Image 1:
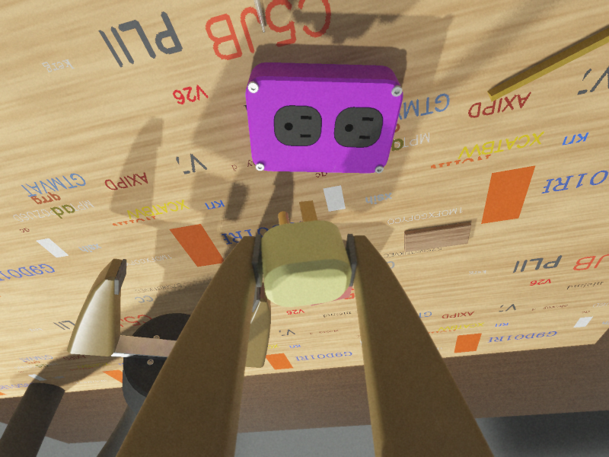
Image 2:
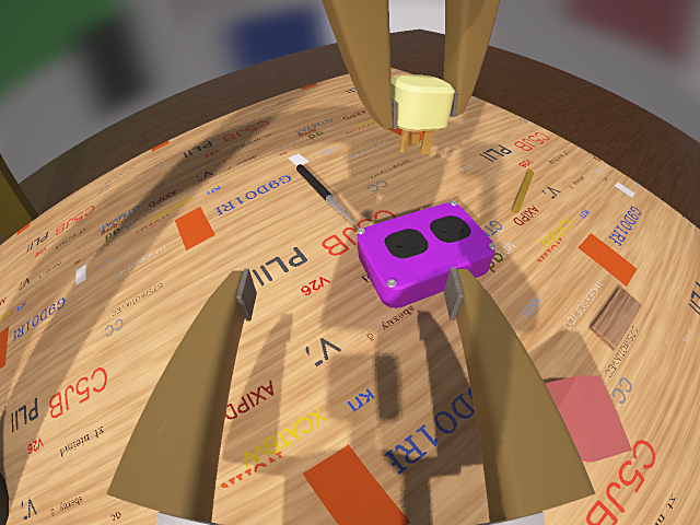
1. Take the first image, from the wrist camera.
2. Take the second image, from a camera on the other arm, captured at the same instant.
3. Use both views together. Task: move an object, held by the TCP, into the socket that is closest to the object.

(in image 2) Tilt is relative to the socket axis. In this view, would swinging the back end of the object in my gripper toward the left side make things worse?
No

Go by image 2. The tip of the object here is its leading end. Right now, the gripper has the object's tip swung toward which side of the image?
Left

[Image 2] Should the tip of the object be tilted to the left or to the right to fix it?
The tip should be tilted to the right.

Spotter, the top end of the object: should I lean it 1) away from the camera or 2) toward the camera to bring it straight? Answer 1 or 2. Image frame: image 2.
2

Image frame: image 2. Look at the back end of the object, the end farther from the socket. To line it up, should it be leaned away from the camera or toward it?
Toward it

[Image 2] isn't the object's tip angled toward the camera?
yes

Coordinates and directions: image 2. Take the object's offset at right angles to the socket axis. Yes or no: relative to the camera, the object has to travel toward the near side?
No
